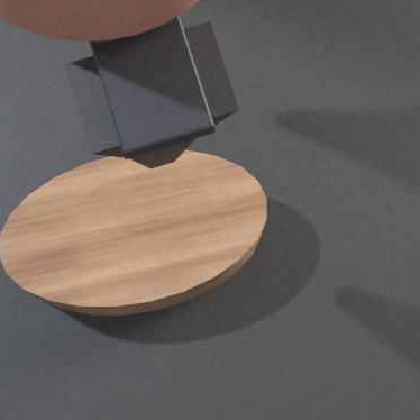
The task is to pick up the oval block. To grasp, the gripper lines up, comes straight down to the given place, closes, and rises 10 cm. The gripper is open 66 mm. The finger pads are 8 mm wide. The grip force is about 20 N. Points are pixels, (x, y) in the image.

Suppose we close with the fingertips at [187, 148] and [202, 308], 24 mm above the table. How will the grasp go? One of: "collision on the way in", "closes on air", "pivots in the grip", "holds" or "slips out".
holds
